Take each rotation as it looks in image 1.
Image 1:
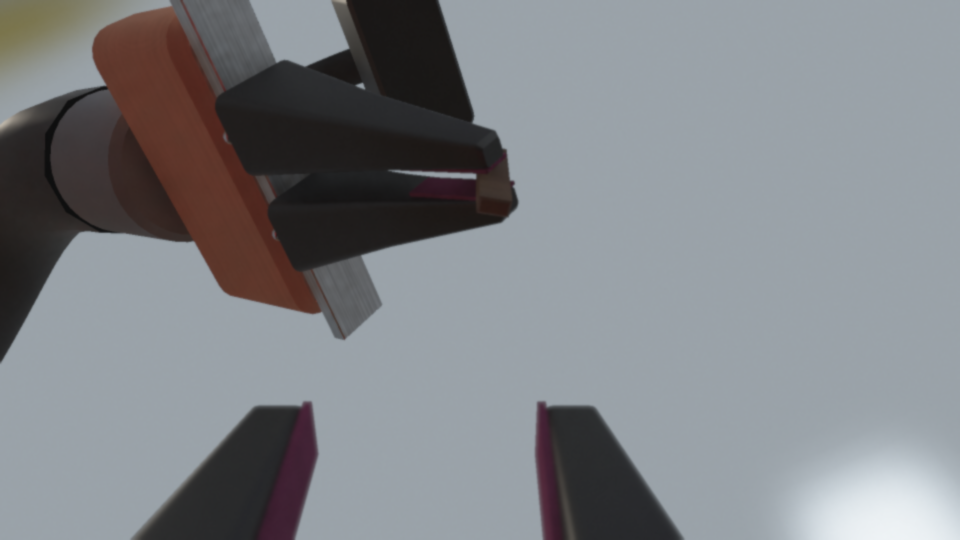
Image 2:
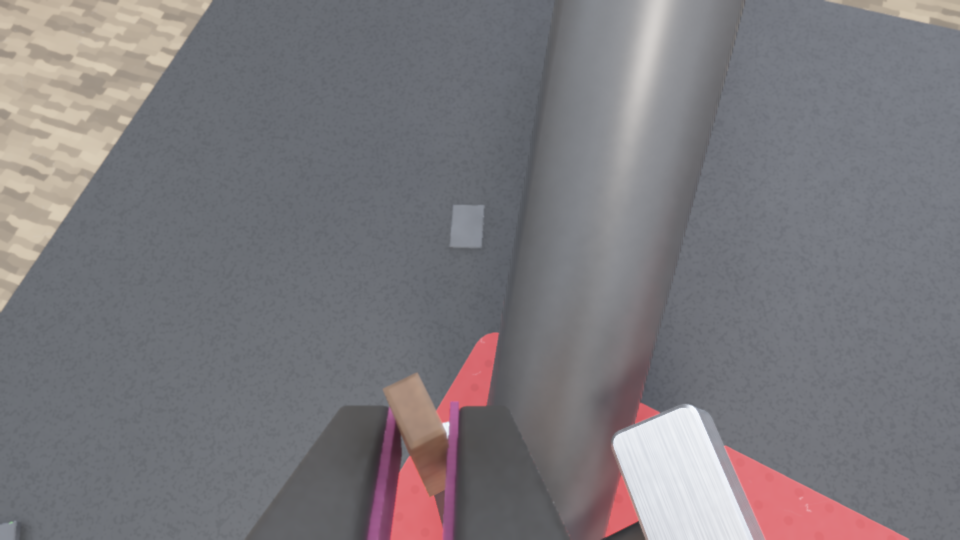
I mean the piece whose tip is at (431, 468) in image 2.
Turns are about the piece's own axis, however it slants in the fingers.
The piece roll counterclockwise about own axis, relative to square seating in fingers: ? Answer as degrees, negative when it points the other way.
-27
